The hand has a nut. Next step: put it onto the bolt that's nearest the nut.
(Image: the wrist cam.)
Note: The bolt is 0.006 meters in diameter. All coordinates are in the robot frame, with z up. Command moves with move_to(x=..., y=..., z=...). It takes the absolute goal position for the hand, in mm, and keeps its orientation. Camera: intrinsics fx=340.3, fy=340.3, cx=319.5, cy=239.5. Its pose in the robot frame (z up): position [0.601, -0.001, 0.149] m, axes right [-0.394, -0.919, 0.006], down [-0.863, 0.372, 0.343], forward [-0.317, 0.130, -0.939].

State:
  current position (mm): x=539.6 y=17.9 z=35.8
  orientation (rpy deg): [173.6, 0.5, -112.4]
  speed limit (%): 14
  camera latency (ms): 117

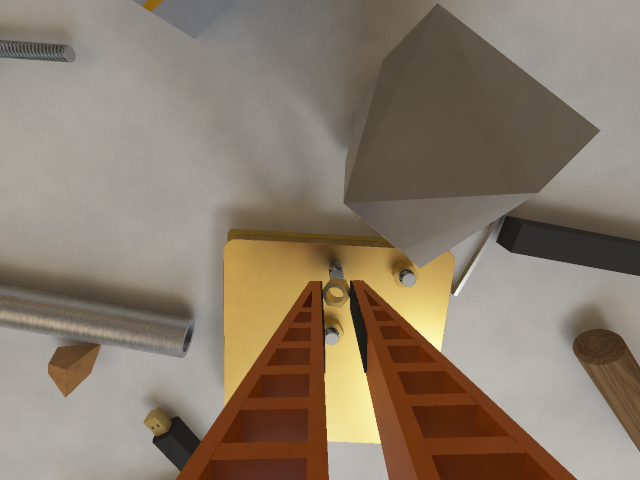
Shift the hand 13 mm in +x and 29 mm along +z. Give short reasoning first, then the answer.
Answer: Now at x=539.6 y=17.9 z=35.8
Move by x=13.0 y=0.0 z=29.0
x: 539.6 + 13.0 = 552.6
y: 17.9 + 0.0 = 17.9
z: 35.8 + 29.0 = 64.8
Answer: move_to(x=552.6, y=17.9, z=64.8)

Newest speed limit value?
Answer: 14%

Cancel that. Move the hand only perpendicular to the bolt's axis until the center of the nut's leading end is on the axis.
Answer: move_to(x=542.0, y=16.9, z=35.5)
